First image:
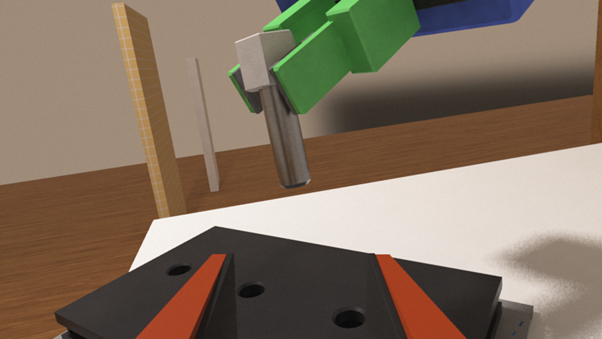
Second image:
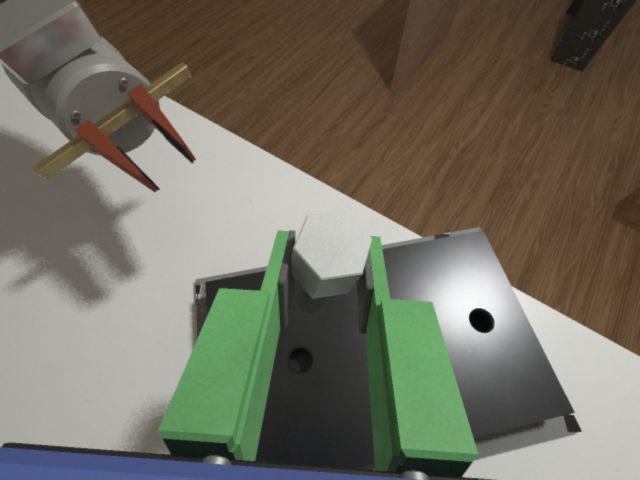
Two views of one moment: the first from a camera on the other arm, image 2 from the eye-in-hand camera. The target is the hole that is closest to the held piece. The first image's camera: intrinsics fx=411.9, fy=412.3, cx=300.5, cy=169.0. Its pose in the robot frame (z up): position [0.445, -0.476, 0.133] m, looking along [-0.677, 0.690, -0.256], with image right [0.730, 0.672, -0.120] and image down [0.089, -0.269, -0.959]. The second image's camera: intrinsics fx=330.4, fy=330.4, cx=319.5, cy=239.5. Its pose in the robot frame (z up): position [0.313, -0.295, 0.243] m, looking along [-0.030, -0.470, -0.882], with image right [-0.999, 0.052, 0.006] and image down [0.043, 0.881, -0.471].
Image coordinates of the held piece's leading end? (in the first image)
(296, 185)

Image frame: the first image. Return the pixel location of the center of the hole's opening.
(349, 316)

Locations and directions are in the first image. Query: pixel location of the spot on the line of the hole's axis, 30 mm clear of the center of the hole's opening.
(344, 265)

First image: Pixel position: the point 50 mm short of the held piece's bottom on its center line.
(273, 77)

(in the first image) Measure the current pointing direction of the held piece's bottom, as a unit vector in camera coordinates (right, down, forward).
[0.20, 0.97, 0.14]

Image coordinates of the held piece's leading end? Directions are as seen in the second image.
(309, 300)

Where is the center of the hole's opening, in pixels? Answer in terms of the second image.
(299, 359)

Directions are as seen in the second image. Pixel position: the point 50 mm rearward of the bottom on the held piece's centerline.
(325, 262)

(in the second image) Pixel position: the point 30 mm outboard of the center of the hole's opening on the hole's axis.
(297, 351)

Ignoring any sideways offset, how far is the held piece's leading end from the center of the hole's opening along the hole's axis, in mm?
76.7 mm

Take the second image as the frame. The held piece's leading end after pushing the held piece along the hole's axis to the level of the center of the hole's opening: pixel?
(311, 333)

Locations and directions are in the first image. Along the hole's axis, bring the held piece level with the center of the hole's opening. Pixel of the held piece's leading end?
(314, 328)

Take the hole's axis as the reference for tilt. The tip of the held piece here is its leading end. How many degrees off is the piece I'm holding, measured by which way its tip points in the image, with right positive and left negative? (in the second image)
-8°

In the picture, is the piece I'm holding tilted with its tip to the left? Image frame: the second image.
Yes

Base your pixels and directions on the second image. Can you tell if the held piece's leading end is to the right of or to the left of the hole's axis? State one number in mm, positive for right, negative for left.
8.3

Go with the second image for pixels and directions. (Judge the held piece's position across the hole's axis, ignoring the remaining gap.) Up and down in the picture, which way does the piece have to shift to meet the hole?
Down

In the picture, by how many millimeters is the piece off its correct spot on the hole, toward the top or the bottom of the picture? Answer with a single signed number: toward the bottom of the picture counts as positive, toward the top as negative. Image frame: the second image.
-17.8 mm

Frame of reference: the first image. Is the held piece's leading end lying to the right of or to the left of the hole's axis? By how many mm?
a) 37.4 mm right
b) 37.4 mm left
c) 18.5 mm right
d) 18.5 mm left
d

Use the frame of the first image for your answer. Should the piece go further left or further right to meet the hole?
right
